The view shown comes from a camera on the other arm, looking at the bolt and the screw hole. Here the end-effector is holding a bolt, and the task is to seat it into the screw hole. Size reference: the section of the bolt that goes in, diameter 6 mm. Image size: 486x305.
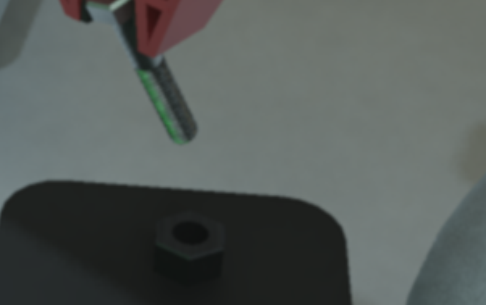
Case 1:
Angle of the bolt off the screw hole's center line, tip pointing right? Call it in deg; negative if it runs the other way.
20
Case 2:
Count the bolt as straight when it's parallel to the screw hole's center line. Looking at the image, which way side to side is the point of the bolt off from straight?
Right
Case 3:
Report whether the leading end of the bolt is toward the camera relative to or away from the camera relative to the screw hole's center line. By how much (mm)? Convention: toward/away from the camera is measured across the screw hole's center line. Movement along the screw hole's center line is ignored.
Away, 25 mm
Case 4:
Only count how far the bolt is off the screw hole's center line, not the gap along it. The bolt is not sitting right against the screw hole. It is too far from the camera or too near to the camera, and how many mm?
Too far from the camera, by 25 mm.
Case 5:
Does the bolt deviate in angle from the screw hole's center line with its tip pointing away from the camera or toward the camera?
Away
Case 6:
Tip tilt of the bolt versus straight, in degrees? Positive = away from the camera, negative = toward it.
+16°
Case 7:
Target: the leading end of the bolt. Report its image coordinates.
(184, 132)
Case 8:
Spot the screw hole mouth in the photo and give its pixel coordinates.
(190, 232)
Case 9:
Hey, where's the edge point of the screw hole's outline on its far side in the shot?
(191, 221)
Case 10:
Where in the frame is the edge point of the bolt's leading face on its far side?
(183, 121)
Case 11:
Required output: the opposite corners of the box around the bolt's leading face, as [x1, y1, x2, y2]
[169, 121, 198, 144]
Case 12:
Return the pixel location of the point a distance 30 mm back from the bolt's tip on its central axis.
(133, 32)
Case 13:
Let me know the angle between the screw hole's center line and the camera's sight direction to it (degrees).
50°
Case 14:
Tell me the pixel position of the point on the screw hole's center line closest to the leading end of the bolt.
(192, 215)
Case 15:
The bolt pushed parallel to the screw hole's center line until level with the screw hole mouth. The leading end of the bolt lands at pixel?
(182, 150)
